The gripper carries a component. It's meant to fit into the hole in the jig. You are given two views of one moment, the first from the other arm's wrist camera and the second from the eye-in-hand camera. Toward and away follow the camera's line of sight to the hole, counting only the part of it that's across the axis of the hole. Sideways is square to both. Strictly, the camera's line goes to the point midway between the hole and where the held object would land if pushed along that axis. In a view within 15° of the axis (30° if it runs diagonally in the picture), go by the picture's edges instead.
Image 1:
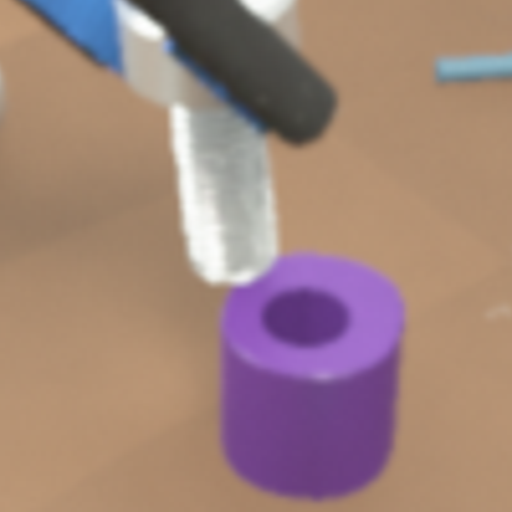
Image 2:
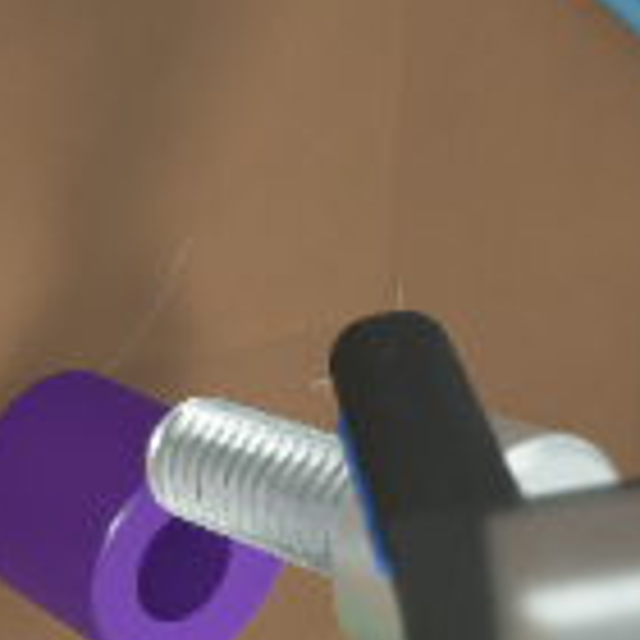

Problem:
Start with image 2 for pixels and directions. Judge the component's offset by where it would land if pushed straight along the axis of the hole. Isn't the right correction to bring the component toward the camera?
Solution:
No
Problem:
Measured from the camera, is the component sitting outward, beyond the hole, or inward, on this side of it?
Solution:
Inward
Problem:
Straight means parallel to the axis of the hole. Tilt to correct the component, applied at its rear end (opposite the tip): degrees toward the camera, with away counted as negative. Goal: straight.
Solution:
-5°
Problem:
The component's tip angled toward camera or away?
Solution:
away
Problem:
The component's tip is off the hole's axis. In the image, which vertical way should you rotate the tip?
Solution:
Up
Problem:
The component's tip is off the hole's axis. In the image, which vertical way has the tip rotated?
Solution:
Down
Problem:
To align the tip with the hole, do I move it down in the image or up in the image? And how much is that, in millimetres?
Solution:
10 mm down
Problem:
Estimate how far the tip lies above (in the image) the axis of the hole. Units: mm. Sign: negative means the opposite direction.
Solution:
10
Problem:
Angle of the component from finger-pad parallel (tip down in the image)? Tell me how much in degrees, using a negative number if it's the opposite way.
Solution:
0
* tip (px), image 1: (234, 258)
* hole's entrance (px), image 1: (305, 317)
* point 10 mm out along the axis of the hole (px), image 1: (307, 261)
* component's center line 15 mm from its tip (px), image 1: (224, 169)
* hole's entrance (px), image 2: (184, 565)
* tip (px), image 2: (192, 454)
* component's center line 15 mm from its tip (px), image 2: (297, 492)
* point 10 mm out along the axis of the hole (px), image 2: (251, 604)
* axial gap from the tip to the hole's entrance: 2 mm
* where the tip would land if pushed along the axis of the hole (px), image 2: (176, 446)
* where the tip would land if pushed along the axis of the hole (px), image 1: (234, 271)
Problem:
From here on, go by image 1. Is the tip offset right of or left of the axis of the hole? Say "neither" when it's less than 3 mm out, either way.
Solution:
left
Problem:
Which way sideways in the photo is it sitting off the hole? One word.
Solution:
left
